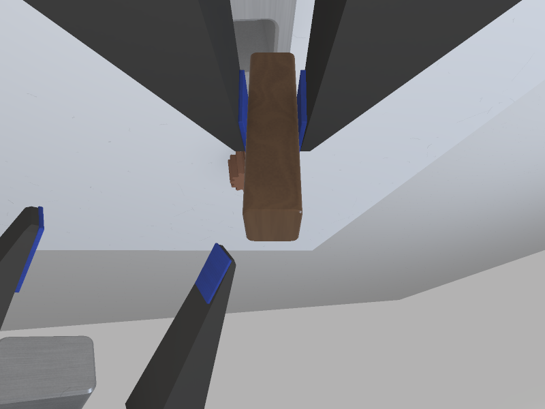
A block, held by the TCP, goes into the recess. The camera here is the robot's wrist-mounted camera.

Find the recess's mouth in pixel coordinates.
(251, 49)

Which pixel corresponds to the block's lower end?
(272, 76)

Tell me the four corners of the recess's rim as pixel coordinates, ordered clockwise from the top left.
(225, 22), (276, 21), (272, 72), (229, 74)

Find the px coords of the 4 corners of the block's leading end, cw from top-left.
(249, 51), (295, 51), (292, 97), (252, 97)

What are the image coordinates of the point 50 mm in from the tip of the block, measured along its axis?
(272, 197)

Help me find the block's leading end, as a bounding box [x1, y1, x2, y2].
[249, 51, 295, 97]

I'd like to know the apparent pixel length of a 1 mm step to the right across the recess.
2.8

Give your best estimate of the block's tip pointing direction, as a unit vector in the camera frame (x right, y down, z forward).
[0.00, -0.87, 0.49]

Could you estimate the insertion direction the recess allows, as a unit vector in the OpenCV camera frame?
[-0.14, -0.88, 0.45]

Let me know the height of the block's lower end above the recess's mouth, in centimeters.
1.12 cm

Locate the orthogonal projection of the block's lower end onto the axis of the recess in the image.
(255, 71)

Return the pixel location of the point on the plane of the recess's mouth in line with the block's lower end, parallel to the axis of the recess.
(268, 54)

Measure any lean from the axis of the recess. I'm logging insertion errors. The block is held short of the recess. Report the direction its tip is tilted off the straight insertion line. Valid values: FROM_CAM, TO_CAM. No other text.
FROM_CAM

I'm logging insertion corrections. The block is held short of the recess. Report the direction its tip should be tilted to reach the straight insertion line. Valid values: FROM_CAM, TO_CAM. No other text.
TO_CAM

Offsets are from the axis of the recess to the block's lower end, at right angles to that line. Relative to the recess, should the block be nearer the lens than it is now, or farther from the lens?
Nearer

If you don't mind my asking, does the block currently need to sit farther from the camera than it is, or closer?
closer

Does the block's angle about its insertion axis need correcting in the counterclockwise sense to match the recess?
No.

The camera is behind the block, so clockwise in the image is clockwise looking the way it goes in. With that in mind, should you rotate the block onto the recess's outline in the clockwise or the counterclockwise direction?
Rotate it in the clockwise direction.

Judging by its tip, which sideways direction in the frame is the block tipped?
Right

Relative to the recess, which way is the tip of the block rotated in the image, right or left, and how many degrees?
Right, 7.9 degrees
